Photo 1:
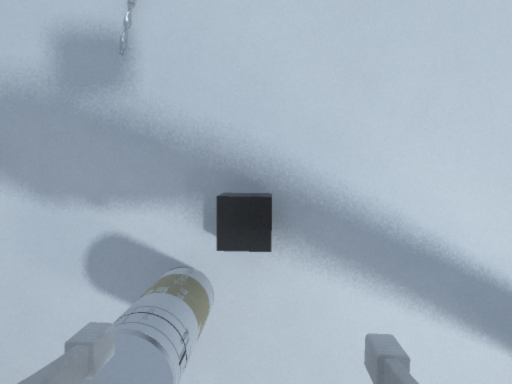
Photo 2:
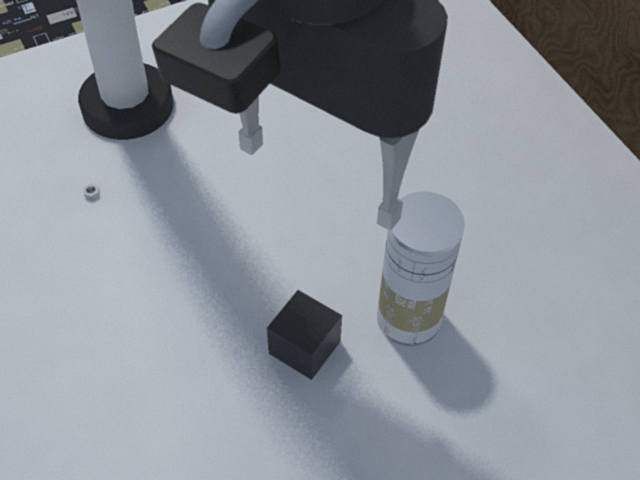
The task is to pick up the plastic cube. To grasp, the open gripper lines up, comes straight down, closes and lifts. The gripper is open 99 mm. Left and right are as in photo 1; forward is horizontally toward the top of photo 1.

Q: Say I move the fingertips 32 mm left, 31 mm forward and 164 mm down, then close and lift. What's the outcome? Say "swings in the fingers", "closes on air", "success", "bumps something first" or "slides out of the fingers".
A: success

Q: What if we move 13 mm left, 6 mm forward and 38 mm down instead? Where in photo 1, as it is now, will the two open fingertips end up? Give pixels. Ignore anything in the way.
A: (122, 293) and (319, 300)

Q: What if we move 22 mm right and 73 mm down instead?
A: (204, 283) and (371, 289)

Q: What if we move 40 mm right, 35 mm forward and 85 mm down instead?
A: (235, 222) and (397, 227)

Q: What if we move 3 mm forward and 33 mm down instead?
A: (143, 302) and (347, 309)

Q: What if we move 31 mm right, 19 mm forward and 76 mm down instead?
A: (218, 251) and (385, 256)

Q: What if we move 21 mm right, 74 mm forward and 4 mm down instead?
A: (168, 154) and (421, 160)
